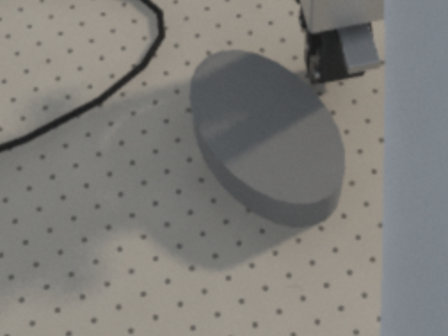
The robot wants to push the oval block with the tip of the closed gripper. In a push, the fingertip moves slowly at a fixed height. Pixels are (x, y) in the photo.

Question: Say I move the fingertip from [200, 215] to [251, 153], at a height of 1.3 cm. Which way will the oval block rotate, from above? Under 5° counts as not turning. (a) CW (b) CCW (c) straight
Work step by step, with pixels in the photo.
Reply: In the photo, it goes mostly up.
The center of mass is at [265, 137].
The push's line passes through the center of mass.
Pushing up, through the center of mass, slides it with almost no turn.
Answer: c
